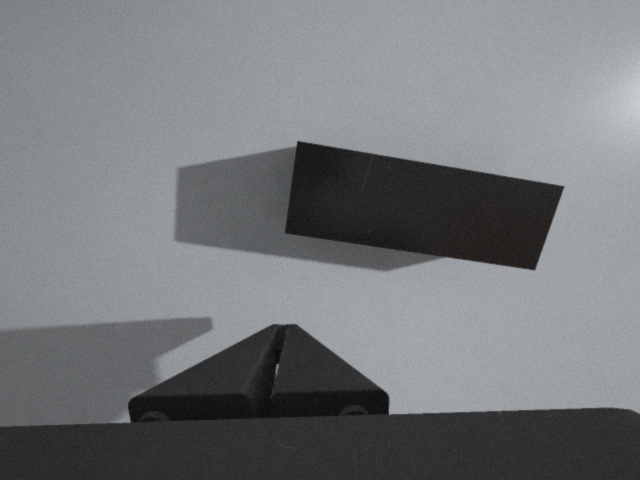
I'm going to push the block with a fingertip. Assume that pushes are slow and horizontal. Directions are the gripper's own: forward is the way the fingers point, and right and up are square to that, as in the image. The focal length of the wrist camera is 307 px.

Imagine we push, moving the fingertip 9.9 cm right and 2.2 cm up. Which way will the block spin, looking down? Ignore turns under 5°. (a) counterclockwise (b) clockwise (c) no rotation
c

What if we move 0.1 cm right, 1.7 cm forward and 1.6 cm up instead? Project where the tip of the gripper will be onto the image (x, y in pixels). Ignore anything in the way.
[289, 273]

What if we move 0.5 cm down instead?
[284, 344]
